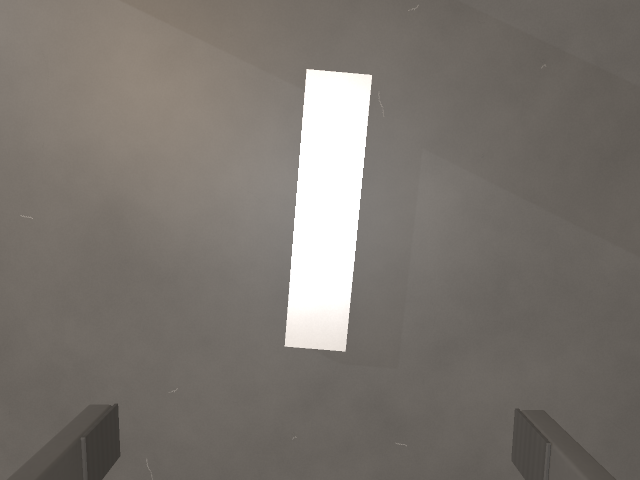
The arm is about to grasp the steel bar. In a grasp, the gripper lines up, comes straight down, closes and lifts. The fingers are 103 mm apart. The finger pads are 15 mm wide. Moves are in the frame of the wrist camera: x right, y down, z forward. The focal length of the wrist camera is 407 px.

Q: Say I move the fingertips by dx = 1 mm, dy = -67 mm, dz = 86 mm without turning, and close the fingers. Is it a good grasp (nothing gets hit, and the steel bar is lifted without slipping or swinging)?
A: Yes
